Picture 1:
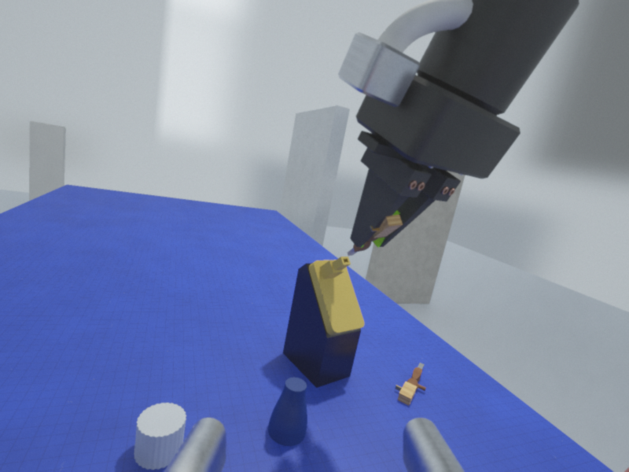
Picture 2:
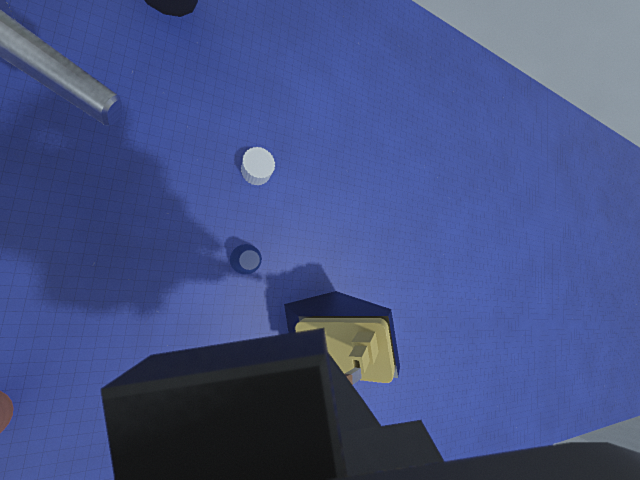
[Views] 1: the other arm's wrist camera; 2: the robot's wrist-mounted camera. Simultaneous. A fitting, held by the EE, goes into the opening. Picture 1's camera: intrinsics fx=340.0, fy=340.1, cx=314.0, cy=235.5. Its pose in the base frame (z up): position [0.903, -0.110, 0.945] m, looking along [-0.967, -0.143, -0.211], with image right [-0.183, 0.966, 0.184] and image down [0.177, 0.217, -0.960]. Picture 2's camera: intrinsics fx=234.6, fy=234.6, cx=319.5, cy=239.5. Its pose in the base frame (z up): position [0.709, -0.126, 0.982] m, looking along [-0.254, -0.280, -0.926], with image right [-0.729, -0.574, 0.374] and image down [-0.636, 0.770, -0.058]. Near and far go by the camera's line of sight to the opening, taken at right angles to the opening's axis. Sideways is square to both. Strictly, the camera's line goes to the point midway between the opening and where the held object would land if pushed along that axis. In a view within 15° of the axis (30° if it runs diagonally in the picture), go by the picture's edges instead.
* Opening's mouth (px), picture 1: (345, 260)
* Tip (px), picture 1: (349, 253)
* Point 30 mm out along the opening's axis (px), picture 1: (369, 245)
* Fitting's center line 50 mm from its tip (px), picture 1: (378, 232)
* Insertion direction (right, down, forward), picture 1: [-0.56, 0.45, 0.70]
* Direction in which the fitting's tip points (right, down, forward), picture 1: [-0.32, 0.36, 0.88]
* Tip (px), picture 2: (358, 372)
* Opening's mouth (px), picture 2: (356, 364)
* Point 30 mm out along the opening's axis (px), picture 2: (337, 403)
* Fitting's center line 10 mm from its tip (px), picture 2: (350, 378)
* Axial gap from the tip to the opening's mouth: 0.007 m
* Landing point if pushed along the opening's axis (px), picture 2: (361, 365)
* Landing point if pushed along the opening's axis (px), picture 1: (344, 257)
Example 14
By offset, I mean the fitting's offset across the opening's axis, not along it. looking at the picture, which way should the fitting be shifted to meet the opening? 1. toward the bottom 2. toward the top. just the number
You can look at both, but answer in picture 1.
1
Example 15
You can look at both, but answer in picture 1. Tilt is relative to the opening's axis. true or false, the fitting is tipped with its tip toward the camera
false
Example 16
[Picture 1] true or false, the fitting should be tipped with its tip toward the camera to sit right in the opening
true
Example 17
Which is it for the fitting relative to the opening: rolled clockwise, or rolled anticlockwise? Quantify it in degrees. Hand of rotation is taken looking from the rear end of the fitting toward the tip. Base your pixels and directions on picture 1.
Hard to tell from this view: somewhere between 15° clockwise and 16° anticlockwise. I'd look again from closer, or from another side.
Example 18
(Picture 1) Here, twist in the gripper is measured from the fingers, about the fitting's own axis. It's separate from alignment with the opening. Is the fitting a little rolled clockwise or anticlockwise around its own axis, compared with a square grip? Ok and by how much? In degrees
Hard to tell from this view: somewhere between 16° clockwise and 15° anticlockwise. I'd look again from closer, or from another side.
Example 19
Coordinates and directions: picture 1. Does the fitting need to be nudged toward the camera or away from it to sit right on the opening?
Toward it
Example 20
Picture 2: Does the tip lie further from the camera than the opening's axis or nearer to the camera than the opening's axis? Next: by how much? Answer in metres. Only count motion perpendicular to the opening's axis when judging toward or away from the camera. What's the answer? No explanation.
Nearer, 0.002 m
